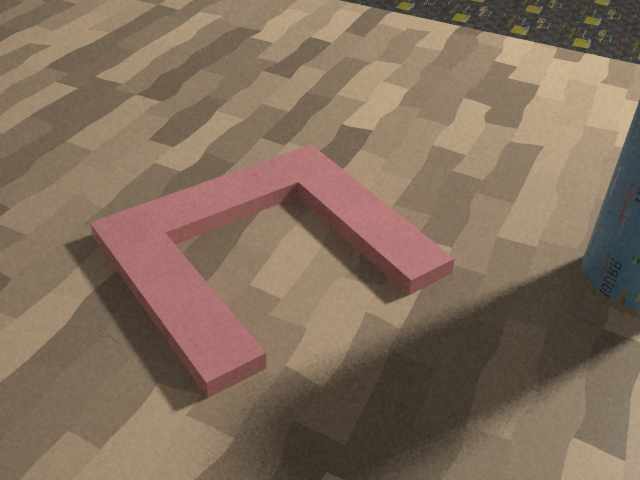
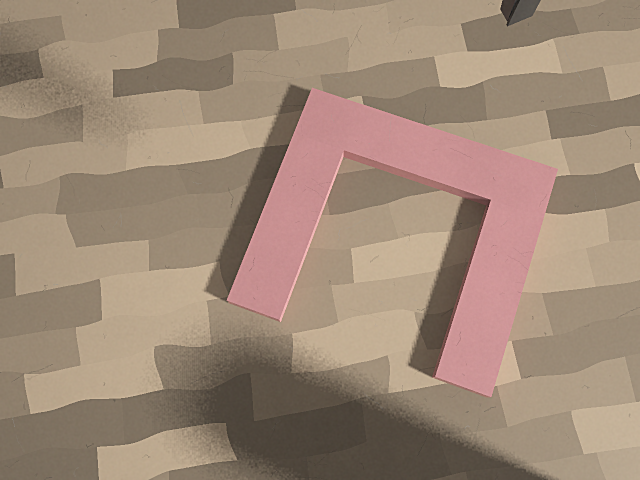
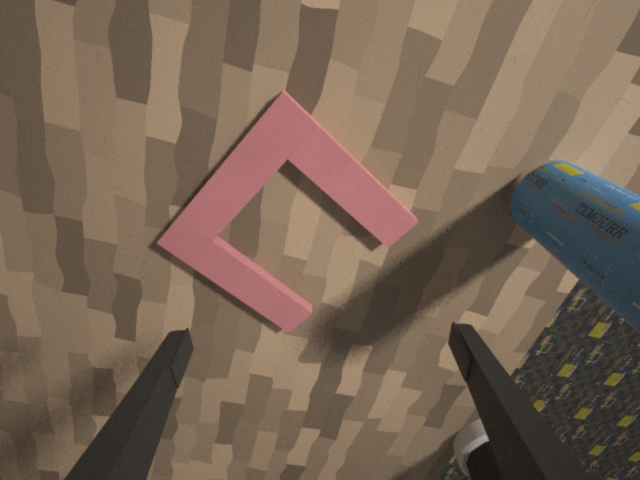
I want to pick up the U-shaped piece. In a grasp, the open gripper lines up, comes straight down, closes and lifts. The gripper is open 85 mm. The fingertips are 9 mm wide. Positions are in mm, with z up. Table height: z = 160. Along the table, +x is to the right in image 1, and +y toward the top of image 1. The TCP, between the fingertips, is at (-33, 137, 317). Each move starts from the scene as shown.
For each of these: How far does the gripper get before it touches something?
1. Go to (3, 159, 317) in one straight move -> All the way
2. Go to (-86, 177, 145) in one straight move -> About 158 mm
